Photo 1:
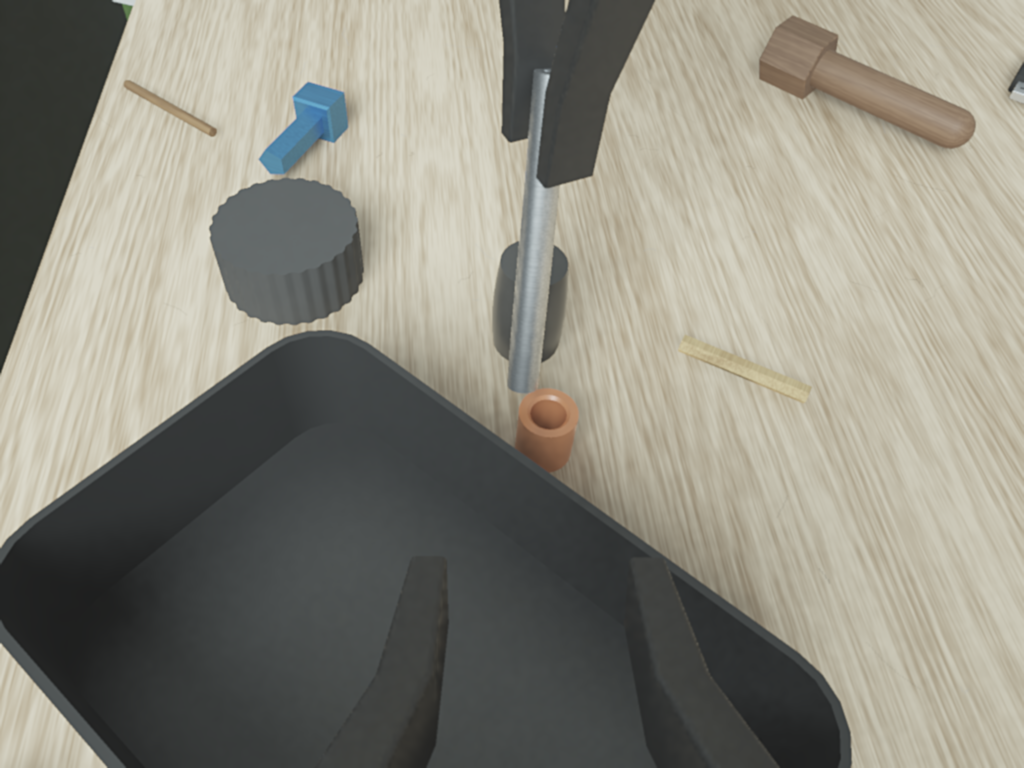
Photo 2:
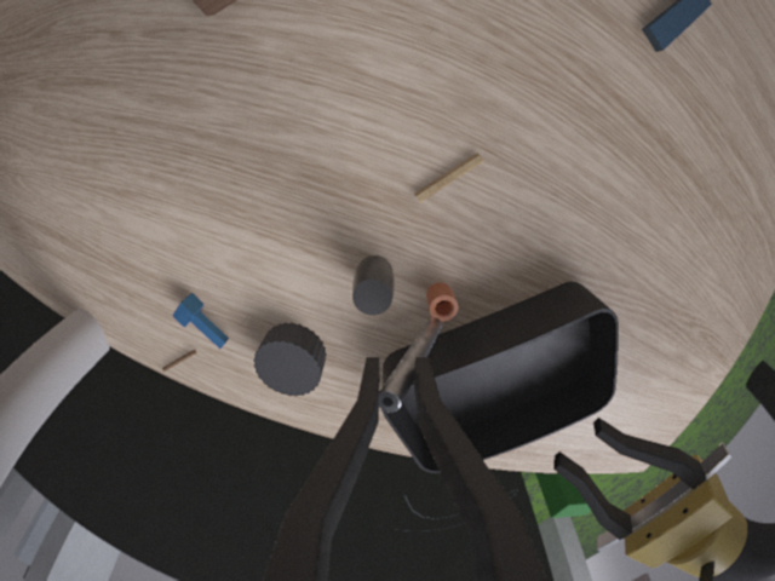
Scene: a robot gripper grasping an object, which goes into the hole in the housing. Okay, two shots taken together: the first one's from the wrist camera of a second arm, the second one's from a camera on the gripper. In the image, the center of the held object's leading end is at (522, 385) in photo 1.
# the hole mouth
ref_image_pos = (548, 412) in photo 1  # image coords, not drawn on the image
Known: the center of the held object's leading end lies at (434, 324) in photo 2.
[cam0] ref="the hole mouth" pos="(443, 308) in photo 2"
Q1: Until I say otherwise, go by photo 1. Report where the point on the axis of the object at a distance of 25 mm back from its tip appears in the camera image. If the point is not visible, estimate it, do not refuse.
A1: (529, 314)
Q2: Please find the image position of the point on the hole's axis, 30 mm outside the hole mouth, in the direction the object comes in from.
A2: (558, 353)
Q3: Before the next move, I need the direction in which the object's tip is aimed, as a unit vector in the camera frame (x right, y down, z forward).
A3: [-0.08, 0.86, 0.50]
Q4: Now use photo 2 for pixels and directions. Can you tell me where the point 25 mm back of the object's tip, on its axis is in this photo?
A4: (426, 338)
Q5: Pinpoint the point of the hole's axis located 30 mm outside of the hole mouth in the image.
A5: (451, 332)
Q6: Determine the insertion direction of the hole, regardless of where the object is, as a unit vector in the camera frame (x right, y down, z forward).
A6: [0.00, -0.42, 0.91]
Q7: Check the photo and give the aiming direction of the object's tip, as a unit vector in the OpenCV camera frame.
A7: [0.32, -0.22, 0.92]
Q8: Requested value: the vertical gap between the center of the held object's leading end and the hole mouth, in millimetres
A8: 9.4 mm
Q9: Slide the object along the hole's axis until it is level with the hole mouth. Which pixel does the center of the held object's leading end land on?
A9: (432, 317)
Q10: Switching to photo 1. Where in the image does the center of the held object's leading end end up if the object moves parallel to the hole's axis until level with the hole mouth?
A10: (520, 402)
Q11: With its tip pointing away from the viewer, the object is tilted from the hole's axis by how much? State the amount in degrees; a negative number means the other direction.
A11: -22
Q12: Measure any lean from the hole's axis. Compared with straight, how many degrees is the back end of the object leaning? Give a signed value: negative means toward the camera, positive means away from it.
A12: +22°
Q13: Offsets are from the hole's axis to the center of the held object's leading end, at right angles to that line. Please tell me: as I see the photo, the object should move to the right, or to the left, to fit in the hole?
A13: To the right
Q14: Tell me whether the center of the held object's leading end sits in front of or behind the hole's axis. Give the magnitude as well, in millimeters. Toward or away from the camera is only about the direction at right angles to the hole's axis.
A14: Behind, 2.3 mm
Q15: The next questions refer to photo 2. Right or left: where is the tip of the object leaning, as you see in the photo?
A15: right
